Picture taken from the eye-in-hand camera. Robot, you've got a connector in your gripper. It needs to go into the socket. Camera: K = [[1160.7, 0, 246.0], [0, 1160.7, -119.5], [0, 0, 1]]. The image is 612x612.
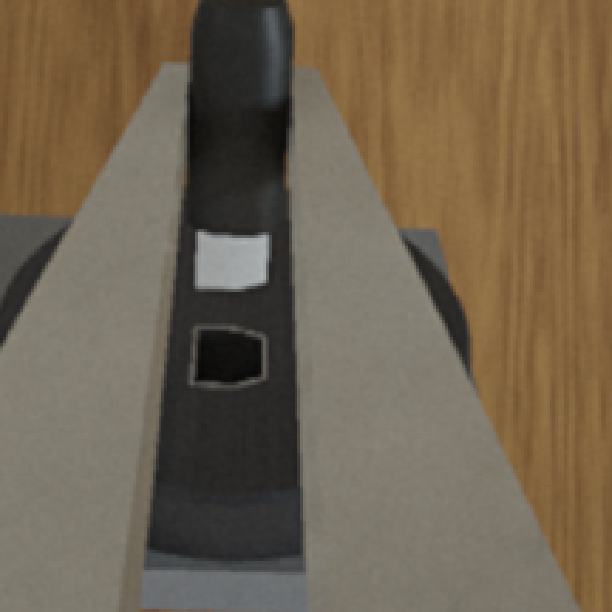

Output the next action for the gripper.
It's lined up and straight, so push it straight in.
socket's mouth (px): (229, 356)
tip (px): (231, 264)
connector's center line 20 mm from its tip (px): (236, 156)
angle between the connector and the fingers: 90 degrees
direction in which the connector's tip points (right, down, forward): [-0.04, 0.95, 0.30]
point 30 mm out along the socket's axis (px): (234, 200)

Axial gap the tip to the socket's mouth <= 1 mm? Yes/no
no
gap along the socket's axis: 18 mm
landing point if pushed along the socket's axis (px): (228, 355)
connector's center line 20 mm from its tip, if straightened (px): (235, 156)
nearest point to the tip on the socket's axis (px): (232, 265)
